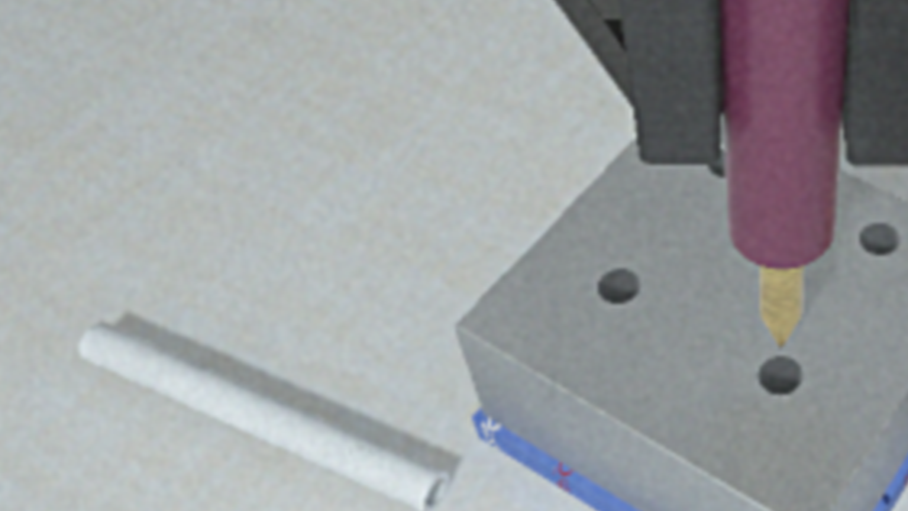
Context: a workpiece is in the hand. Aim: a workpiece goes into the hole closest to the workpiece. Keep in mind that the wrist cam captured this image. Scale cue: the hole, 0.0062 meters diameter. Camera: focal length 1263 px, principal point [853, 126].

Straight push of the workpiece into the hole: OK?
Yes. It's lined up and straight, so guide it straight in.

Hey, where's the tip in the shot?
[780, 344]

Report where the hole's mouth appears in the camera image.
[780, 375]

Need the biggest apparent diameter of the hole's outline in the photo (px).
45 px

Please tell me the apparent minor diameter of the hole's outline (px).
39 px

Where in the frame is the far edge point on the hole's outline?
[780, 355]

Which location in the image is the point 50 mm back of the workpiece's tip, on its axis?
[783, 82]

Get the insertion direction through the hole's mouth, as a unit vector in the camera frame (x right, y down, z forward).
[-0.05, 0.67, 0.74]

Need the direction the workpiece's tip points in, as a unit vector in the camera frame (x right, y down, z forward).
[-0.05, 0.67, 0.74]

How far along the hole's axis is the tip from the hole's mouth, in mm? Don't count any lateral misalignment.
8.2 mm

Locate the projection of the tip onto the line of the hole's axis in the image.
[780, 343]

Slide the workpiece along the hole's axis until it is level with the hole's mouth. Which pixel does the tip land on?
[780, 377]
